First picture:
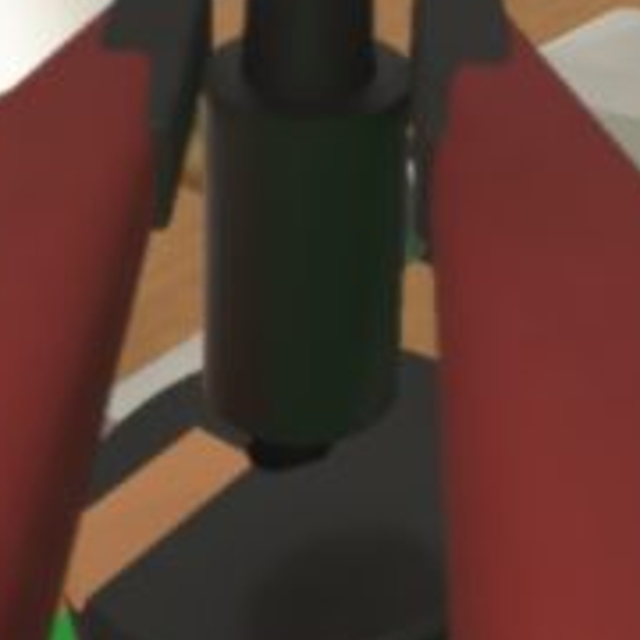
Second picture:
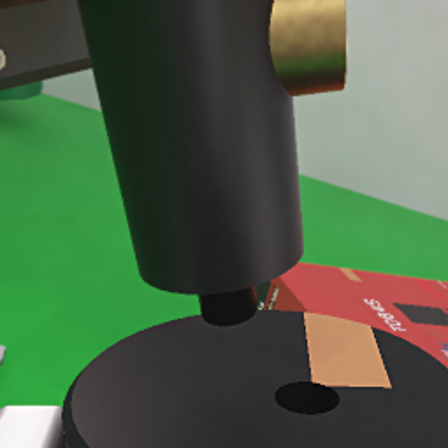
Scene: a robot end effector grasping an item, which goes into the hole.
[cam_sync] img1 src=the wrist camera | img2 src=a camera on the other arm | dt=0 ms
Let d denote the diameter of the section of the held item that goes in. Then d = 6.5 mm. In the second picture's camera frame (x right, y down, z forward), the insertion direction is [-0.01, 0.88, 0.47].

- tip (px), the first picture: [299, 443]
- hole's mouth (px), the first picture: [281, 447]
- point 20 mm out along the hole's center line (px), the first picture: [251, 281]
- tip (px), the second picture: [229, 312]
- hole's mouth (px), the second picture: [306, 397]
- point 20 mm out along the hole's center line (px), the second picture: [318, 225]
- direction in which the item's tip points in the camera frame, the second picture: [0.12, 0.82, 0.55]
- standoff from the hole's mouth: 8.1 mm
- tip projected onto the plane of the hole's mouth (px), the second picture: [229, 374]
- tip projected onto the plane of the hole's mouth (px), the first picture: [311, 512]
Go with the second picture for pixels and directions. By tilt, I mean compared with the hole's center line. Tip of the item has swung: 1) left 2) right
2
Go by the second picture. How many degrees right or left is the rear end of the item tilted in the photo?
7.2° left.
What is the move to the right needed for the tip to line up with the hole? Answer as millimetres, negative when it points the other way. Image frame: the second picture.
9.2
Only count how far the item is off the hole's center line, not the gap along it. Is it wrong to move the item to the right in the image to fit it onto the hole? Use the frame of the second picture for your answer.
No
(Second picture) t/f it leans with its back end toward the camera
true
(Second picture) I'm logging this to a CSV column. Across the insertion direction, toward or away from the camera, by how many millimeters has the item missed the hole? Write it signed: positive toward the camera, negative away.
-5.0
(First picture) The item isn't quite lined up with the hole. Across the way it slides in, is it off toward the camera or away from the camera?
toward
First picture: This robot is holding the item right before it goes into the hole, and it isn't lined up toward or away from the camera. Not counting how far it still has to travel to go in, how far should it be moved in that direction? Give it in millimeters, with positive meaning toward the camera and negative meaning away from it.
-10.3 mm
